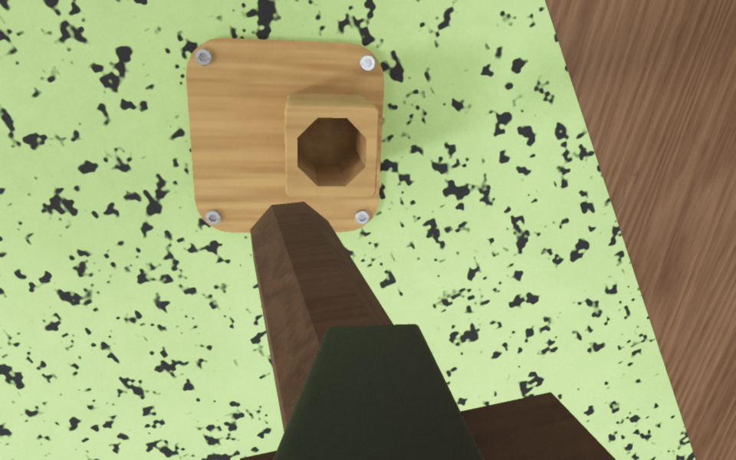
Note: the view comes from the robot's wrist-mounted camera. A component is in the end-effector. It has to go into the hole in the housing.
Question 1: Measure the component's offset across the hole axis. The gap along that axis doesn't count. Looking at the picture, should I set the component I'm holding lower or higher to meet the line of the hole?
higher
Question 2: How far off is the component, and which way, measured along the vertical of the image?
11.6 mm toward the bottom
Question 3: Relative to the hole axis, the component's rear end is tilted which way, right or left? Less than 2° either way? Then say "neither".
right
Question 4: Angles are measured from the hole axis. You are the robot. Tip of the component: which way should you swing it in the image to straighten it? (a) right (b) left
a
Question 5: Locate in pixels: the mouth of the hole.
(332, 152)
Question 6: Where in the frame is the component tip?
(290, 238)
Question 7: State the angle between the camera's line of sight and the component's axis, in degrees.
21°
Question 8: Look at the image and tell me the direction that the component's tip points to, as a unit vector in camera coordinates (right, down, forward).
[-0.26, -0.32, 0.91]
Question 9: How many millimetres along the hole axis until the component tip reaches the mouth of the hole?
Hard to tell from nearly end-on: probably 18 to 33 mm. A side view would help.
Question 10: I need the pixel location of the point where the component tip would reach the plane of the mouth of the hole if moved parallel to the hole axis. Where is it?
(291, 198)
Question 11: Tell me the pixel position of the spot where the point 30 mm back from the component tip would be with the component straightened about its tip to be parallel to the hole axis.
(287, 305)
